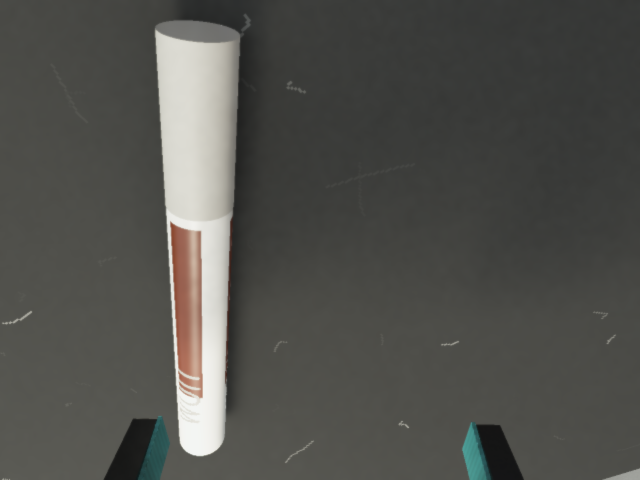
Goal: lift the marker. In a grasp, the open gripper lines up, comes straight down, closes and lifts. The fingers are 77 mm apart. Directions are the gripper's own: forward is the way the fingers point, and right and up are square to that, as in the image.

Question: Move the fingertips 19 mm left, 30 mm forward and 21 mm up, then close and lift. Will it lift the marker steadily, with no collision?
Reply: Yes

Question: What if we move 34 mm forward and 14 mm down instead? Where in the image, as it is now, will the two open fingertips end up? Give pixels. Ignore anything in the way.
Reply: (201, 361) and (433, 365)

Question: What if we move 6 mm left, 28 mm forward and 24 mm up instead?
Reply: (156, 286) and (435, 291)
